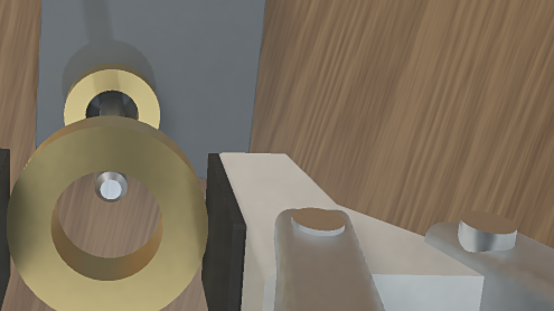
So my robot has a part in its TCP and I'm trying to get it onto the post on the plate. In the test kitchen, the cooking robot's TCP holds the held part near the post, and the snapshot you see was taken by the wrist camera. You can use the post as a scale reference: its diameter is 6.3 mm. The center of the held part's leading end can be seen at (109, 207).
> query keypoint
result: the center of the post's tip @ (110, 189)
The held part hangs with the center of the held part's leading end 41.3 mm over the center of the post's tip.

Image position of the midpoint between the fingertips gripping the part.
(107, 214)
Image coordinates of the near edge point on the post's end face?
(111, 179)
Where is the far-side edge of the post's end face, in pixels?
(110, 199)
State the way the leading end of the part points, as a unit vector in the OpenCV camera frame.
[0.02, -0.08, 1.00]
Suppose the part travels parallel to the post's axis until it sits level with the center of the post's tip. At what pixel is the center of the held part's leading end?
(111, 110)
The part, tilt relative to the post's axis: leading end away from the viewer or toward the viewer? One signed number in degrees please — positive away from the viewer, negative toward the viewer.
7.7
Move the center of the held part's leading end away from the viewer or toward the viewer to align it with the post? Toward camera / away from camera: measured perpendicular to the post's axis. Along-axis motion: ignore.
away
